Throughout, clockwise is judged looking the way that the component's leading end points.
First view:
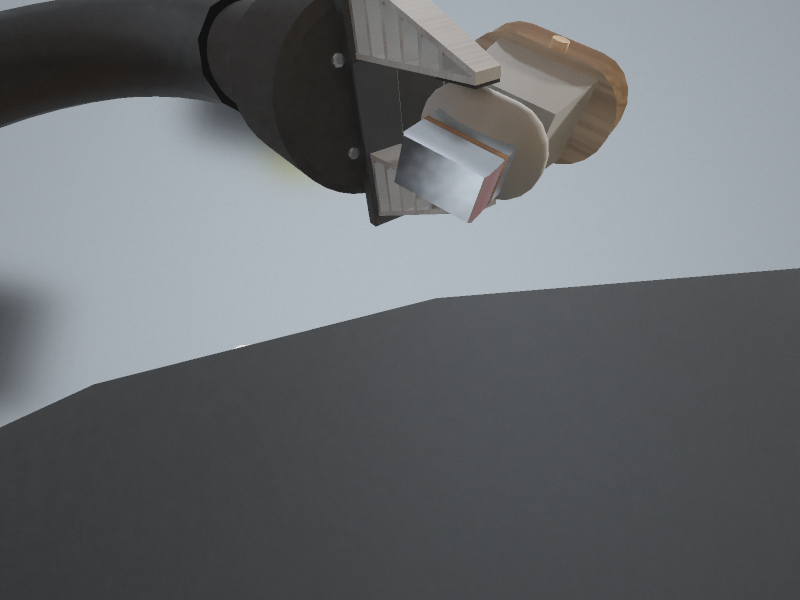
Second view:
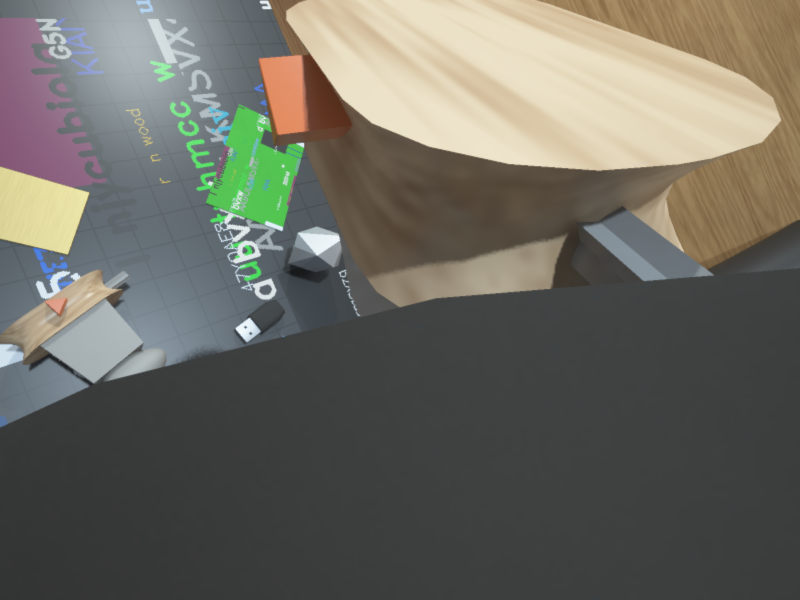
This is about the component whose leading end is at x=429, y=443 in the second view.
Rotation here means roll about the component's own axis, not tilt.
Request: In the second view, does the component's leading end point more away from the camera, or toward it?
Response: Away
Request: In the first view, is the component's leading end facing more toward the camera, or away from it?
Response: Toward
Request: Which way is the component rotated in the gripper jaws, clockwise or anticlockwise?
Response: Anticlockwise
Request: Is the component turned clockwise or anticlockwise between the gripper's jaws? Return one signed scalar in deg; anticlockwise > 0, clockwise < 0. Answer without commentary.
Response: 19
